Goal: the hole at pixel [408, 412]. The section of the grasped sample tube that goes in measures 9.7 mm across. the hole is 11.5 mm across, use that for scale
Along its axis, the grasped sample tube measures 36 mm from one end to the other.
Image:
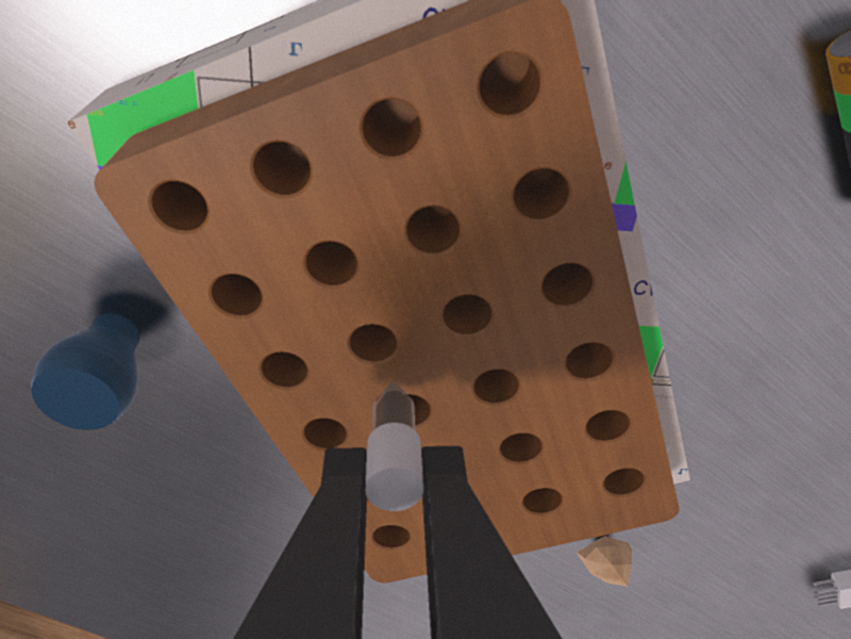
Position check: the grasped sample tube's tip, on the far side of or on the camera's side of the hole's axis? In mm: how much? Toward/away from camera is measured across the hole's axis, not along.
Camera's side, 11 mm
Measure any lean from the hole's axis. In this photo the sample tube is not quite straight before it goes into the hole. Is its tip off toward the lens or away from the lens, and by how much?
Away from the lens, 6.7°
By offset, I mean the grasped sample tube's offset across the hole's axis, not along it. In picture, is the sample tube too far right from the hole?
No
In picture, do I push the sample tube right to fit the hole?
Yes
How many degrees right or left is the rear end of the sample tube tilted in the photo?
1.8° right.
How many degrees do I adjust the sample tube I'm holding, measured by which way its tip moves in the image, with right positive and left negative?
1.8°
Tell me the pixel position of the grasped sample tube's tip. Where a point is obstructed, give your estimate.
(393, 386)
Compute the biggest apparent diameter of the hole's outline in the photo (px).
44 px
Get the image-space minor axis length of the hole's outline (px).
32 px
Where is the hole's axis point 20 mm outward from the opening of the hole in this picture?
(407, 471)
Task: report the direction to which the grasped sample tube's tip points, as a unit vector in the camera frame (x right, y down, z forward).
[-0.04, -0.50, 0.87]
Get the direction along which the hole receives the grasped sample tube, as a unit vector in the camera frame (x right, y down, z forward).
[-0.01, -0.59, 0.81]
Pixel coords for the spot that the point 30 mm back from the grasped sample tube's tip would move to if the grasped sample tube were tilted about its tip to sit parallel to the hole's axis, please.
(389, 481)
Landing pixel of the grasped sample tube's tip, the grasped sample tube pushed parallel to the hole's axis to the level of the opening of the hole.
(393, 378)
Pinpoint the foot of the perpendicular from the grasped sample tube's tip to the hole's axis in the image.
(408, 419)
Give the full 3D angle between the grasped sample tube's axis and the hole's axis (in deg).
6.9 degrees
